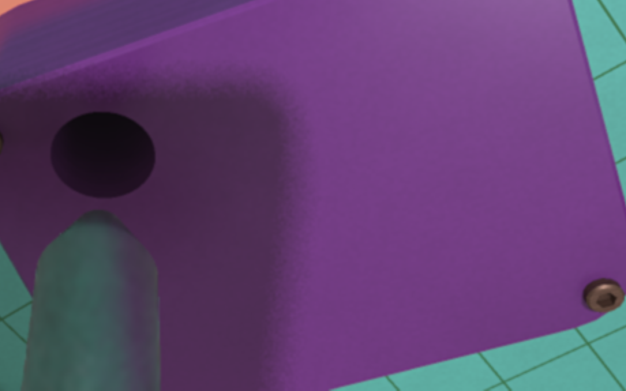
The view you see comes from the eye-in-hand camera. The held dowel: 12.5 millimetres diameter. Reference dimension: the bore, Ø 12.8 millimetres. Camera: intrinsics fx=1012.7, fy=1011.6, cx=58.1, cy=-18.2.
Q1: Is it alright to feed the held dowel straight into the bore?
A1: Yes. It's lined up and straight, so slide it straight in.
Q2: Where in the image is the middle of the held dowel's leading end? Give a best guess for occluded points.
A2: (99, 228)
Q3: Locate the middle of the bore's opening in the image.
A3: (102, 155)
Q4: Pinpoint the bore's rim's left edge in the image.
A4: (50, 152)
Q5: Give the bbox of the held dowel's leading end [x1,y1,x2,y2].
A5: [75, 209, 122, 246]
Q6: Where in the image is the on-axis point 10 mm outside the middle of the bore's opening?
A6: (100, 208)
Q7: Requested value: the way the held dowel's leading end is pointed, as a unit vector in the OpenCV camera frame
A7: [0.07, -0.44, 0.90]
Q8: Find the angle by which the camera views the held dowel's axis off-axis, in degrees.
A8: 39.6
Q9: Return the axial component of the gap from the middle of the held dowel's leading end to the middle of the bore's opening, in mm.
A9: 13.5
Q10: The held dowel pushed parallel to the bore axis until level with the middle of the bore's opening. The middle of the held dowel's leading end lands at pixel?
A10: (102, 155)
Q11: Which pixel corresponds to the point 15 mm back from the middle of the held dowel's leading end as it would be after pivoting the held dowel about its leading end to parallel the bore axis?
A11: (94, 330)
